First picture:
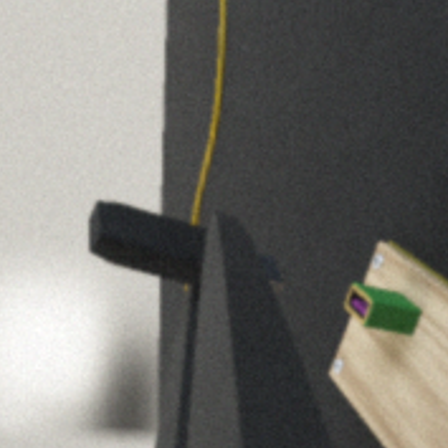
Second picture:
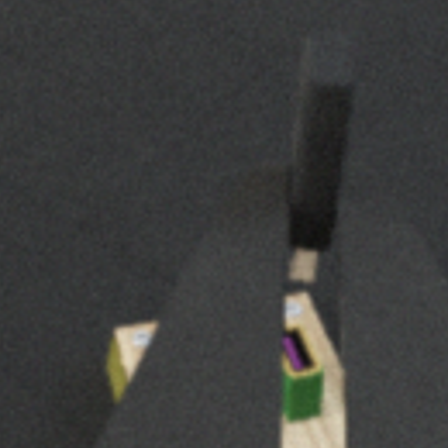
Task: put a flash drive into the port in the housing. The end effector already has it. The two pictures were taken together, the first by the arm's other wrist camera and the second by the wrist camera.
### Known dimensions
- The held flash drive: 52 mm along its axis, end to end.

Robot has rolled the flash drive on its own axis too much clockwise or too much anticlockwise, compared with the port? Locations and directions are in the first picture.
clockwise
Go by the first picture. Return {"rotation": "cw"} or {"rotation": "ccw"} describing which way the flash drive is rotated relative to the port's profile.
{"rotation": "cw"}
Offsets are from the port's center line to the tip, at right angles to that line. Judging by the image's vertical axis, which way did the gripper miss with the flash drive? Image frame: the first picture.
Up
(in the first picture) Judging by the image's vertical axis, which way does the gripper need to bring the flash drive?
Down
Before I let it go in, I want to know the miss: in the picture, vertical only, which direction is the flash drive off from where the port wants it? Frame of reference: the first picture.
Up
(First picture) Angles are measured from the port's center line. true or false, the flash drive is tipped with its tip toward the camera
false
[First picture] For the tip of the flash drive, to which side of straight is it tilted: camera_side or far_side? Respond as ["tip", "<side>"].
["tip", "far_side"]
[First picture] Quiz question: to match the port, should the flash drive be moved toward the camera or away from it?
Toward it
